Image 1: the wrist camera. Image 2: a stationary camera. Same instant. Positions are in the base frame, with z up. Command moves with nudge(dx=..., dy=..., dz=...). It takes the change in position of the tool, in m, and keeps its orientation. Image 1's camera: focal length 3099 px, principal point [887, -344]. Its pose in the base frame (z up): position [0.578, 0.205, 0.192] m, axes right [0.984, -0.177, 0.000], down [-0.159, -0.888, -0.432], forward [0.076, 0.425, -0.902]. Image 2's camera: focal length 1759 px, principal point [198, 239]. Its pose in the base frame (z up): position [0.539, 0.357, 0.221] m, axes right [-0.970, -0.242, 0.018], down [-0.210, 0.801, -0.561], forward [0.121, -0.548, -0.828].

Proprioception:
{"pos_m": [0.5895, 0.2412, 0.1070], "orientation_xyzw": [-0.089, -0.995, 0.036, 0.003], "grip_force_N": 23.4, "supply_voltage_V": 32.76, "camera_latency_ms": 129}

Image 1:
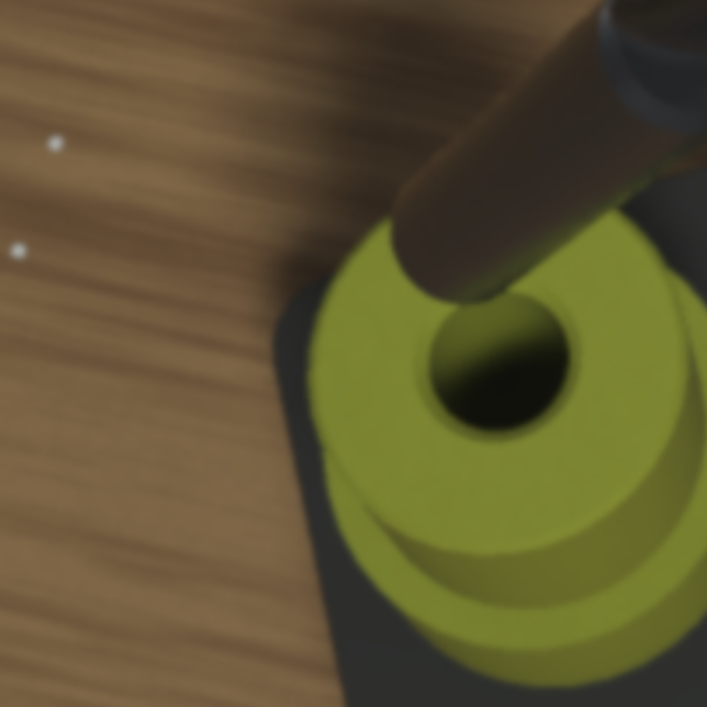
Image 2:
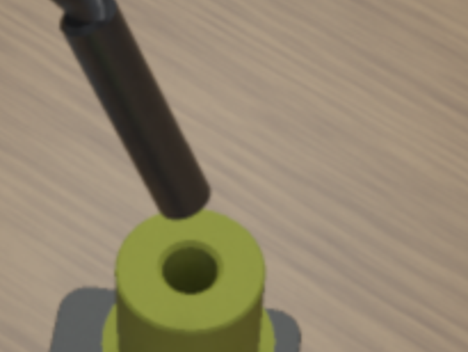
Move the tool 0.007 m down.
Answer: nudge(dx=0.0000, dy=0.0000, dz=-0.0070)
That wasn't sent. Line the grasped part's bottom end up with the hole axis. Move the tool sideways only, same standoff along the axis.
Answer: nudge(dx=-0.0002, dy=-0.0017, dz=0.0000)
